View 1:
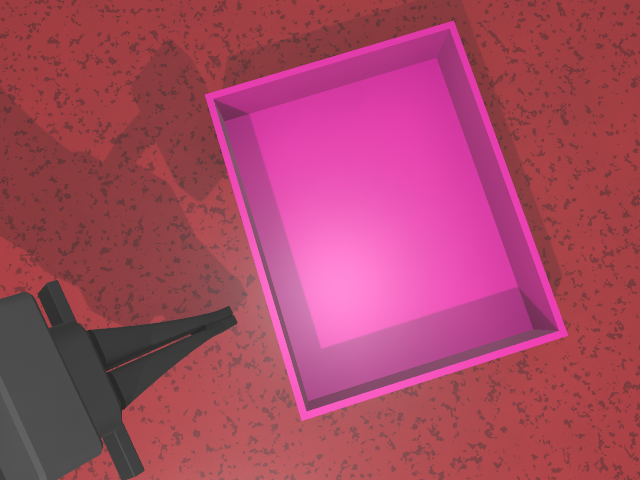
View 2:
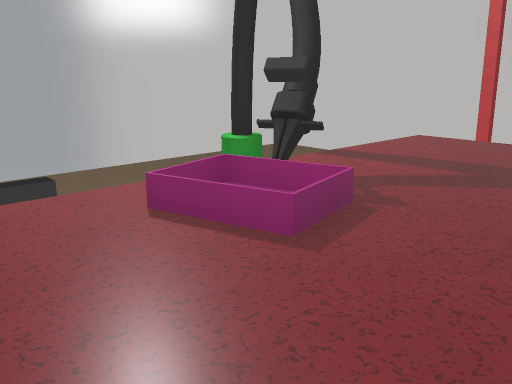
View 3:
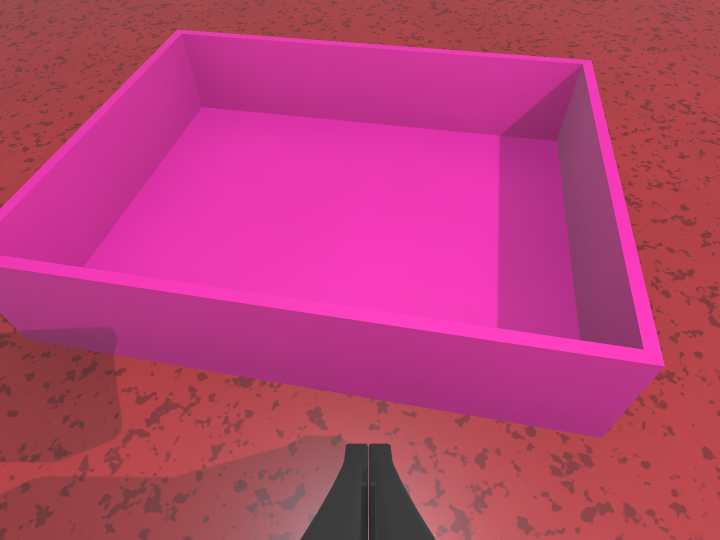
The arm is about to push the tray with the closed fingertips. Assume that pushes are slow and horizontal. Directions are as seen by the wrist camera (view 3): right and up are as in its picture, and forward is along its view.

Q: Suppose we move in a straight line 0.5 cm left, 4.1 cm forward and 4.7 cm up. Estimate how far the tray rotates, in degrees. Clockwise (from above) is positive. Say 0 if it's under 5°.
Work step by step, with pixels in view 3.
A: The push goes from (368, 476) to (351, 288).
In view 3, it goes mostly up.
The center of mass is at (339, 200).
The push's line passes through the center of mass.
Pushing up, through the center of mass, slides it with almost no turn.
Answer: 0
